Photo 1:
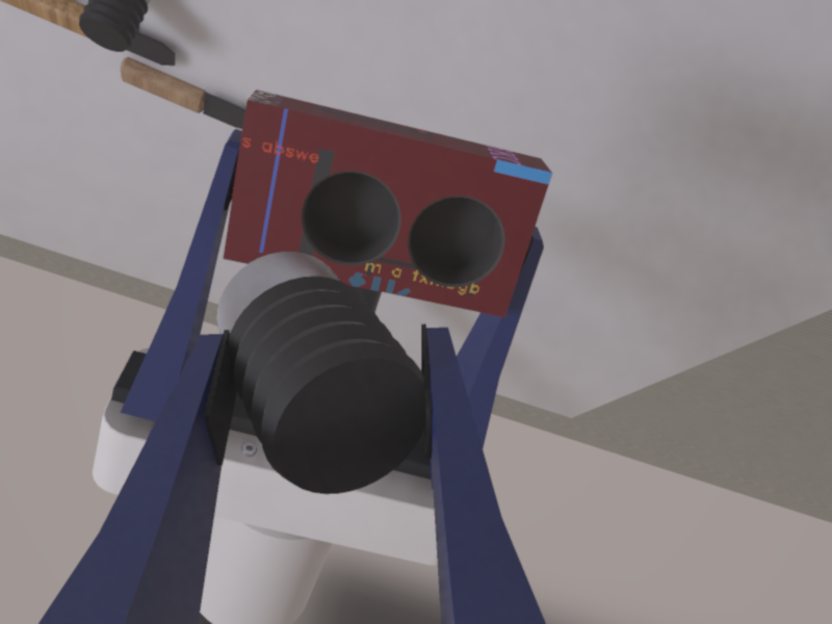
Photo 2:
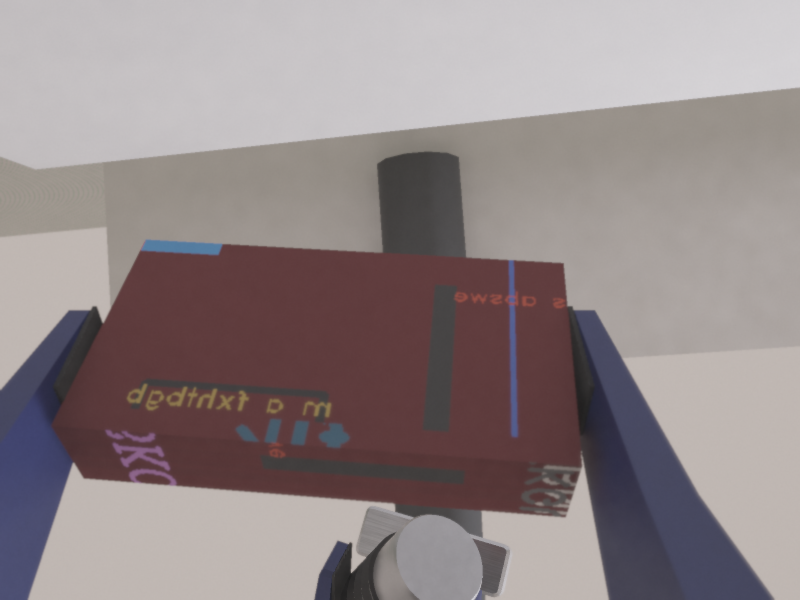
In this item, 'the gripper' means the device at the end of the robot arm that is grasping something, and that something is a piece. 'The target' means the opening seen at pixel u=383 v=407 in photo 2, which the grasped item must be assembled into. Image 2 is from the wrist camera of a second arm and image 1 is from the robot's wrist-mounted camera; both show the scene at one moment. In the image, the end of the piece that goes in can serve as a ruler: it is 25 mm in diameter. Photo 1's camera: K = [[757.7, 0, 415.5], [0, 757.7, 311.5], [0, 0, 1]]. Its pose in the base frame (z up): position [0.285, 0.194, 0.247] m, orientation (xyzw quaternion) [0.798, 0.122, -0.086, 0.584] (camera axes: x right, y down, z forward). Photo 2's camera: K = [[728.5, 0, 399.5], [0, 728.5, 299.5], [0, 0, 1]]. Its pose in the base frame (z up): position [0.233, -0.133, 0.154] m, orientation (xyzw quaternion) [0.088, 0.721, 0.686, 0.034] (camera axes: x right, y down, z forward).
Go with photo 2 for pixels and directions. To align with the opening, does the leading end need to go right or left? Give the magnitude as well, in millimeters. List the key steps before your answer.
Leading end at (440, 560), opening at (383, 407)
Gap along the axis ≈ 64.6 mm
Pushed straight in, it lands at (450, 408)
Its miss has a component of 66.9 px right
Scale that way ≈ 5.35 px/mm
Offset = 66.9 / 5.35 = 12.5 mm
Answer: 12.5 mm left
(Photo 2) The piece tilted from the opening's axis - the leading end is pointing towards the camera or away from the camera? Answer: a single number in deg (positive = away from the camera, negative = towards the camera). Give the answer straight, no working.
-2
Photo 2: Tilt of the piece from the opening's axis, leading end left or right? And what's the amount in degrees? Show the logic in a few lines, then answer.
Leading end at (440, 560)
20 mm back along its center line: (409, 587)
If it were straight, that would be at (437, 592)
The difference has a component of 28.6 px left
At about 3.71 px/mm, that's 28.6 / 3.71 = 7.7 mm
Its tail end leans asin(7.7 / 20) = 23° that way, so its leading end points right
Answer: 23 deg right
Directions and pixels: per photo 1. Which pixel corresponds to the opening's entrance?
(351, 219)
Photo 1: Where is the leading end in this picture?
(280, 307)
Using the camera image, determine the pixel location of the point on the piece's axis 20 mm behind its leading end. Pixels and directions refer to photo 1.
(312, 360)
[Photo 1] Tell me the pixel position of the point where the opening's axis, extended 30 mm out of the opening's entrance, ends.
(347, 259)
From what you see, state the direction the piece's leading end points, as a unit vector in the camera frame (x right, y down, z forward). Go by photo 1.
[-0.42, -0.47, 0.78]
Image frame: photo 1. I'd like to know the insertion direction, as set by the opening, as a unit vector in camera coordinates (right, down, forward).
[-0.05, -0.43, 0.90]
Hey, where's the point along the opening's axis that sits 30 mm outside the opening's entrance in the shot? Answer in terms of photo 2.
(387, 489)
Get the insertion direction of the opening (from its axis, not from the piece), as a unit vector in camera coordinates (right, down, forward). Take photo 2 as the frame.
[-0.01, -0.70, -0.72]
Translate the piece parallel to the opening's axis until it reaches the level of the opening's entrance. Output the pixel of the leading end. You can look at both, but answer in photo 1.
(307, 206)
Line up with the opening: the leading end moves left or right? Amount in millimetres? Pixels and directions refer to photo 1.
12.4 mm right
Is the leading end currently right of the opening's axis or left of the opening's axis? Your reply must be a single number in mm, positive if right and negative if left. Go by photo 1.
-12.4
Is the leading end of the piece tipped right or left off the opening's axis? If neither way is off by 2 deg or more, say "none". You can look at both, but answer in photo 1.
left
